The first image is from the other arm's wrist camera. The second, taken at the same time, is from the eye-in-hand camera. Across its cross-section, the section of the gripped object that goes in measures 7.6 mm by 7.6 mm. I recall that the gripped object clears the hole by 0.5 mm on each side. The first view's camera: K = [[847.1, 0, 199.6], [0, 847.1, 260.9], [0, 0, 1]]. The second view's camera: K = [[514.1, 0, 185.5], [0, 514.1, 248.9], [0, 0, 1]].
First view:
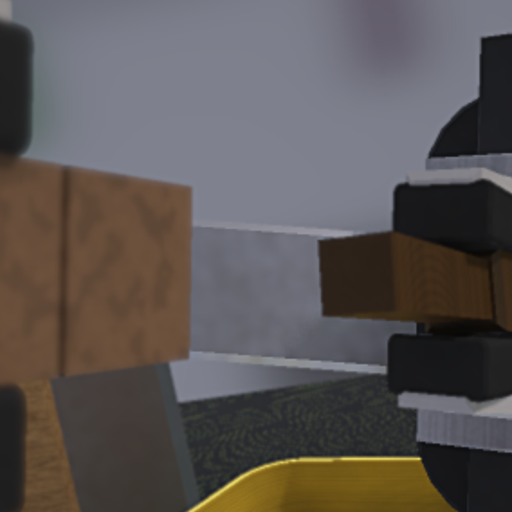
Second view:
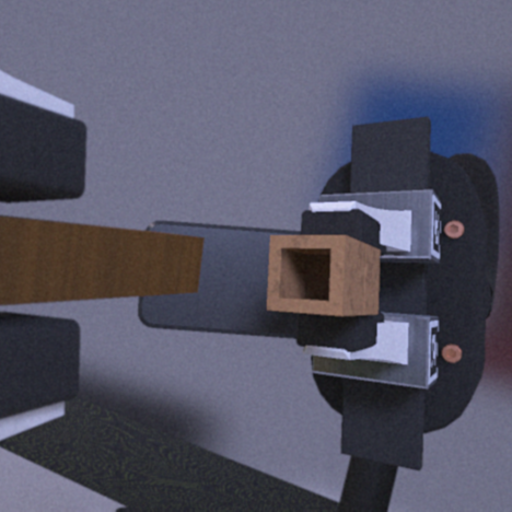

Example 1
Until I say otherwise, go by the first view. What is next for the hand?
Swing the gripped object's back end 3.5° toward the top of the picture, pivoting on its leading end. Twist it 6.2° anticlockwise, as seen from its back end. Move the gripped object 0.0102 m further from the camera. Then guide it straight in.
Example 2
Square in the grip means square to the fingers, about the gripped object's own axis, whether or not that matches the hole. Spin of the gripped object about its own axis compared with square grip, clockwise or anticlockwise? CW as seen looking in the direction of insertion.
Clockwise
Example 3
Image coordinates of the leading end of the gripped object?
[355, 274]
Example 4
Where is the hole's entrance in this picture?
[123, 271]
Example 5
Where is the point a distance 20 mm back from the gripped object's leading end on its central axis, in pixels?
[424, 286]
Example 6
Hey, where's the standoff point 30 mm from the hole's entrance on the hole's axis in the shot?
[292, 274]
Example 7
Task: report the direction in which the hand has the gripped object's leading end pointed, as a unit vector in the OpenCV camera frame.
[-0.55, -0.08, -0.83]
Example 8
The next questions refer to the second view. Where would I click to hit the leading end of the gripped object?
[178, 261]
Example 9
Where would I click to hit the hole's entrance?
[304, 273]
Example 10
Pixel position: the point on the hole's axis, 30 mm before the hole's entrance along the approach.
[218, 259]
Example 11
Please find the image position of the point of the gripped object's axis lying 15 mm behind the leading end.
[106, 259]
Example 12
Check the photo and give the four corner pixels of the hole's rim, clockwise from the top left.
[281, 247], [331, 248], [329, 301], [279, 298]
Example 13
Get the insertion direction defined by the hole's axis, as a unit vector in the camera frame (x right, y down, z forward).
[0.54, 0.10, 0.84]
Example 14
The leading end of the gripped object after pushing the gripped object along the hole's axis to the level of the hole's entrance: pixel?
[249, 271]
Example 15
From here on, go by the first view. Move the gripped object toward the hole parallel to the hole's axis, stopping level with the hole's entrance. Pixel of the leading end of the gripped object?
[232, 272]
